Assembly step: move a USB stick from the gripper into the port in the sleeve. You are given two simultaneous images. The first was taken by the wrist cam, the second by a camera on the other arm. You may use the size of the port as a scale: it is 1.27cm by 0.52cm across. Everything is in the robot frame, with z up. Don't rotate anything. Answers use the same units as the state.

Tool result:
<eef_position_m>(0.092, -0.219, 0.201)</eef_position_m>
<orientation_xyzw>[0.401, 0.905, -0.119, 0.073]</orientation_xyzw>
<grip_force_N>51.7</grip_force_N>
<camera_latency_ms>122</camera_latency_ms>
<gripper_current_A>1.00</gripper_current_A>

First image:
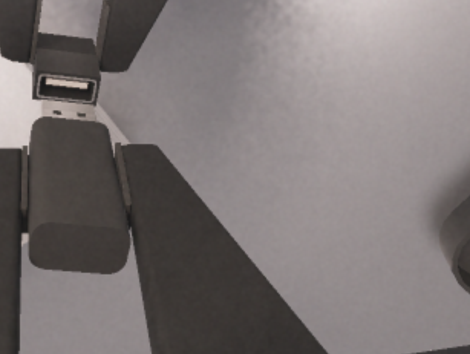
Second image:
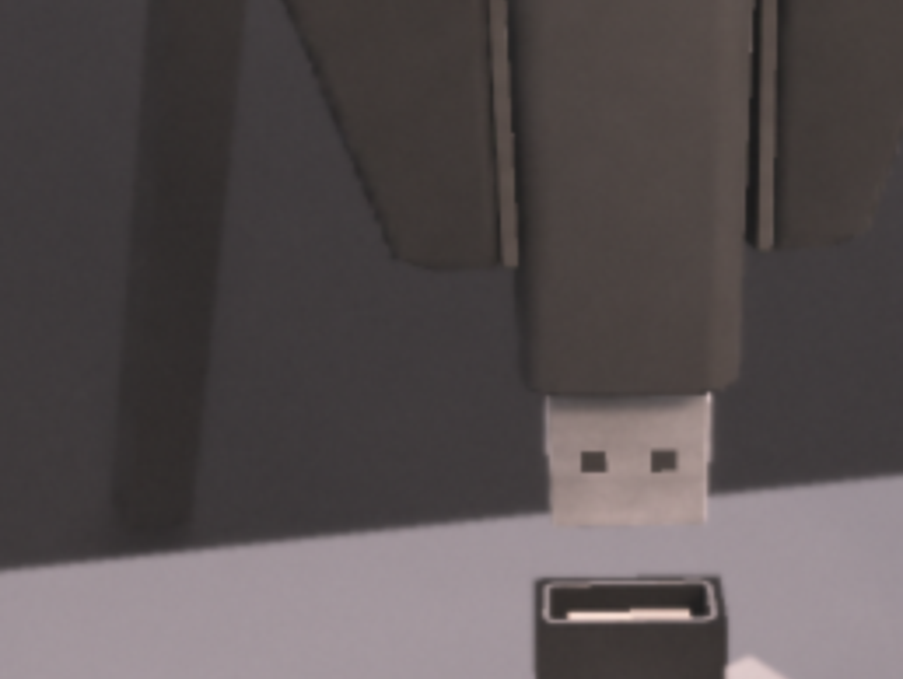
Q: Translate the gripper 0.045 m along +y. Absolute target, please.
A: (0.092, -0.174, 0.201)
